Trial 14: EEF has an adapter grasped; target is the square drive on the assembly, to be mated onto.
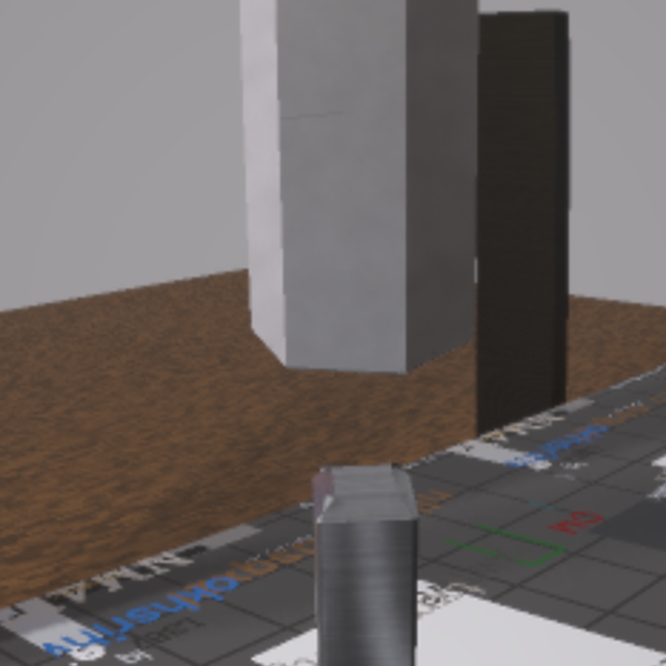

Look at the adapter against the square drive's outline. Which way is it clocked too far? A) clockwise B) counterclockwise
A

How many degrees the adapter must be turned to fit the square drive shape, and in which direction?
13° counterclockwise

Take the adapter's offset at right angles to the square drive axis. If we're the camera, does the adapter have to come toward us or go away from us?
toward us
